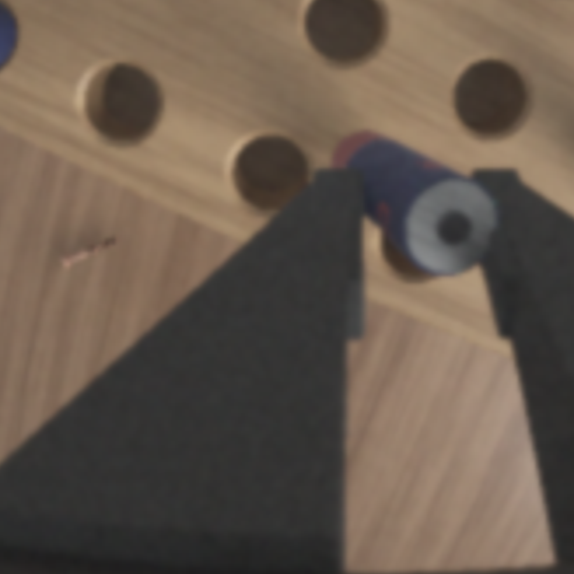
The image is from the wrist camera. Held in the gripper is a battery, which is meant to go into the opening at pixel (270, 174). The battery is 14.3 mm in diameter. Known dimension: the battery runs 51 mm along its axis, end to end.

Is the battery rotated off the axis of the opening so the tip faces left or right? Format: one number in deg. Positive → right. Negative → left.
-8
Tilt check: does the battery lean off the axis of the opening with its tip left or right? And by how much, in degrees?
8° left
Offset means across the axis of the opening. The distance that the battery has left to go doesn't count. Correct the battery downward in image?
Yes
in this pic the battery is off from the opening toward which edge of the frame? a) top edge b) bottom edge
a
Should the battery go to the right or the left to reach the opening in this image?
The left
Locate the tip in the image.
(365, 166)
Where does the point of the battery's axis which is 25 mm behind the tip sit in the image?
(401, 191)
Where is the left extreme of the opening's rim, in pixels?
(231, 174)
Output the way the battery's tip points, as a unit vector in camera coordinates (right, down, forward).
[-0.22, -0.15, 0.96]
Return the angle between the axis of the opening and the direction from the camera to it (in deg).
12
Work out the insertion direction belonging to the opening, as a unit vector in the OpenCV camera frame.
[-0.09, -0.17, 0.98]
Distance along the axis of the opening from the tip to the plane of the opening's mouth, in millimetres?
Hard to tell when looking along the axis: about 2 to 19 mm. A side view would help.
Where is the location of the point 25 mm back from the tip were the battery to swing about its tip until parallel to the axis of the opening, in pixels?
(380, 194)
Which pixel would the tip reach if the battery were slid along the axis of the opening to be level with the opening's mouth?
(362, 160)
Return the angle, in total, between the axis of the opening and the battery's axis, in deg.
8
